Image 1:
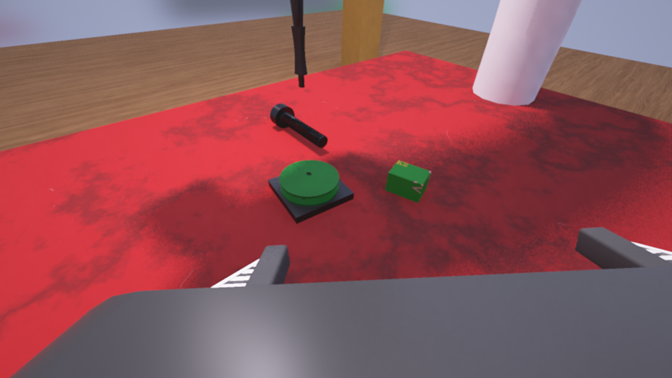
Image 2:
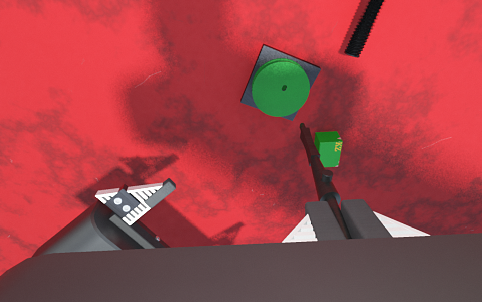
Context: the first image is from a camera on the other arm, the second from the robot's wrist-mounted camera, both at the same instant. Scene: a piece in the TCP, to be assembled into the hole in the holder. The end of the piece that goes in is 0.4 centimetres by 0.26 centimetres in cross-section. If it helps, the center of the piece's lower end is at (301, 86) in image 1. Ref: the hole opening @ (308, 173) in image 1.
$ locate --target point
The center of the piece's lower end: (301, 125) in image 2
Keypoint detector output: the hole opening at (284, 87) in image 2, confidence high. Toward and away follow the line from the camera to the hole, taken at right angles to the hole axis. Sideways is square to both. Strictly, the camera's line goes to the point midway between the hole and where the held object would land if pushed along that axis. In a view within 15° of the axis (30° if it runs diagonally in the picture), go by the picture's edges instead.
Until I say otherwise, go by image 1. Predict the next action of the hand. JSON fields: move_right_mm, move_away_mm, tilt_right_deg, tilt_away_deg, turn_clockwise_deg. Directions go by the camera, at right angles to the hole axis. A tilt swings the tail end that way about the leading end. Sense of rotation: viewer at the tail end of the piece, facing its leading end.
{"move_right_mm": 1.6, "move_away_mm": -3.1, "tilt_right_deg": 0, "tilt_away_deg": 0, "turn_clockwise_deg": 21}

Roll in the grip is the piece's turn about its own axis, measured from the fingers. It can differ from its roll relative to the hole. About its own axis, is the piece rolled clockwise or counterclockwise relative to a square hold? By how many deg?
Can't tell exactly from this view: probably between 14° clockwise and 30° counterclockwise. I'd look again from closer, or from another side.
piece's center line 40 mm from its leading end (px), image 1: (297, 8)
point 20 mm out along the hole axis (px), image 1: (307, 151)
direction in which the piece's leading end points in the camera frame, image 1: [-0.02, 0.76, 0.65]
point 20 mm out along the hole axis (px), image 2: (288, 98)
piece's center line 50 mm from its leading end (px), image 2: (324, 187)
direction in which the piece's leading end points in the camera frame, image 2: [-0.01, -0.58, 0.82]
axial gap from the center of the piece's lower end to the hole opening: 64 mm
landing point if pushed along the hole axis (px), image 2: (286, 83)
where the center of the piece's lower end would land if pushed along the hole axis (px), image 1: (306, 171)

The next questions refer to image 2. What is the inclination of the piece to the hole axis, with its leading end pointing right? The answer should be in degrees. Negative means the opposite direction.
0
